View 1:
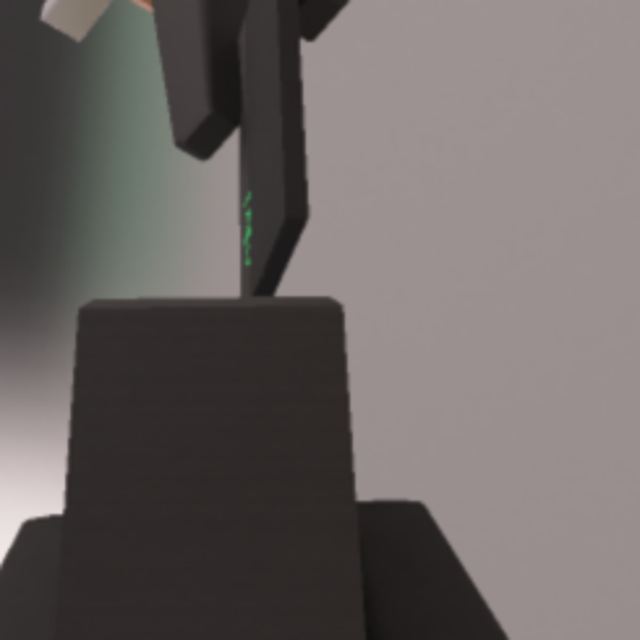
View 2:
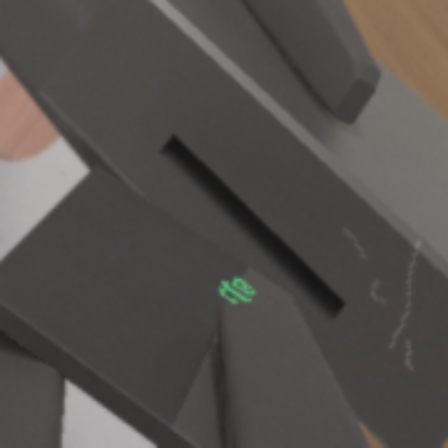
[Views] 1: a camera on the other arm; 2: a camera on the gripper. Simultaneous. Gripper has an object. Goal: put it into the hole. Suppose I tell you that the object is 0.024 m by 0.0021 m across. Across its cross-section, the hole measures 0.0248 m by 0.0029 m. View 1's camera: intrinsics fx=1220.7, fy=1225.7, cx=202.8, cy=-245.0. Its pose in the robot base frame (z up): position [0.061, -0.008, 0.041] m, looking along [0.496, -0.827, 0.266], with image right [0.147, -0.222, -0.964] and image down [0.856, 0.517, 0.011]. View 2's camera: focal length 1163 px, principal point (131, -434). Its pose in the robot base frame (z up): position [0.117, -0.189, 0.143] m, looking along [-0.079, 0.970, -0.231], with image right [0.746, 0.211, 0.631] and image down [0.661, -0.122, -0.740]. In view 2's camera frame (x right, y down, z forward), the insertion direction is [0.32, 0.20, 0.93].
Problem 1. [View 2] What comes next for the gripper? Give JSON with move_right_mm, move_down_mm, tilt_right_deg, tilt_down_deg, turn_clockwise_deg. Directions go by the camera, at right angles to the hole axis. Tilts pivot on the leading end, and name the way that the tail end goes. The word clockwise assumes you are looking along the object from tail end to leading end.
{"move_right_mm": 4.4, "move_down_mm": 1.1, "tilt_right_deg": -2, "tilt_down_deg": -2, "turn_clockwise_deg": 11}

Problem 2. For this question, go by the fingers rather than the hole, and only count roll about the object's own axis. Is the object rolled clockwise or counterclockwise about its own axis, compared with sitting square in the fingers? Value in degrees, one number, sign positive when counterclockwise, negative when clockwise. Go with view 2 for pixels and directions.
-27.4

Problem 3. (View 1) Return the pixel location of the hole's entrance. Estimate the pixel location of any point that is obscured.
(255, 401)

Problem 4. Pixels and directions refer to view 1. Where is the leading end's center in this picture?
(272, 276)

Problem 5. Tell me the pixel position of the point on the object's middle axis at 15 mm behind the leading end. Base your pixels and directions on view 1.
(268, 125)

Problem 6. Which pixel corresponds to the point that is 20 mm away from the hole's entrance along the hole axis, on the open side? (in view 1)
(251, 182)

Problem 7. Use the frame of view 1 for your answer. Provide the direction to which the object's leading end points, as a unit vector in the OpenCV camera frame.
[-0.01, 0.71, -0.71]

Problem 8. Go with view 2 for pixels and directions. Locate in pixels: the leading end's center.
(188, 237)

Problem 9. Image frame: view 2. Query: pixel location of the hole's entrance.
(249, 225)

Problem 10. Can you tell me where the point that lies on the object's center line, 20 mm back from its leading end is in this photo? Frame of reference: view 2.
(135, 319)

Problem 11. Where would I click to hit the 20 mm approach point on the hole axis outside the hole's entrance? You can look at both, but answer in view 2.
(202, 292)

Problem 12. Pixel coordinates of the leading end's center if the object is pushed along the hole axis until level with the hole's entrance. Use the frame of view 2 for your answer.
(211, 210)

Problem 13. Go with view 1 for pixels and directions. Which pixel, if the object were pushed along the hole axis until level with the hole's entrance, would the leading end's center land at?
(275, 388)
